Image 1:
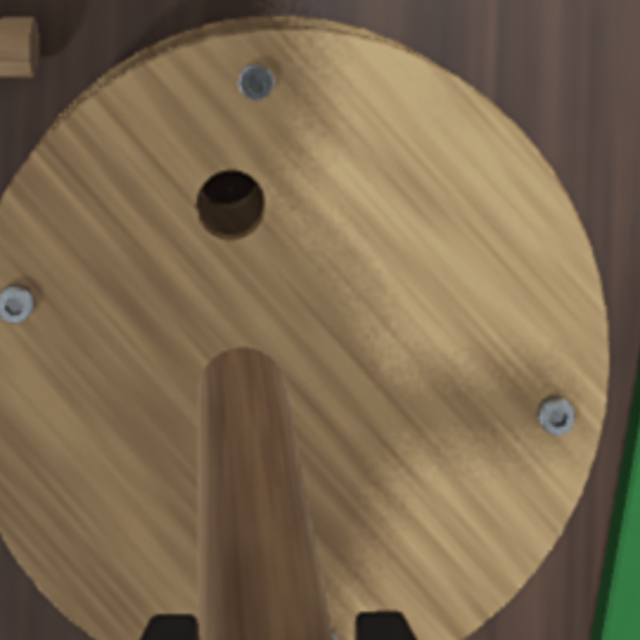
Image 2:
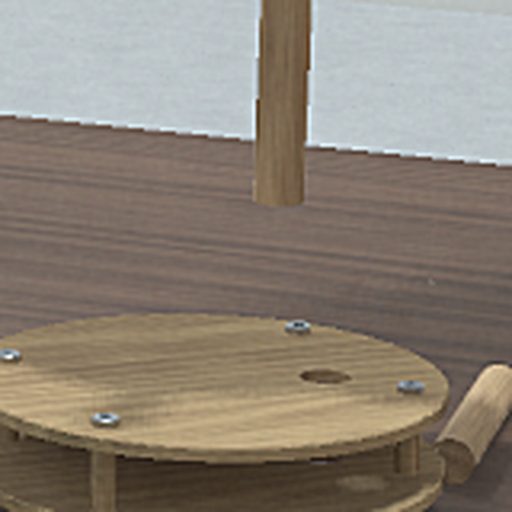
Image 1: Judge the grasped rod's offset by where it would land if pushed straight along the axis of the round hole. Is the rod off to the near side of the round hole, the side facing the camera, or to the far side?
far
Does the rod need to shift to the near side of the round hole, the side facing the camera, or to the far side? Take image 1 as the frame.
near
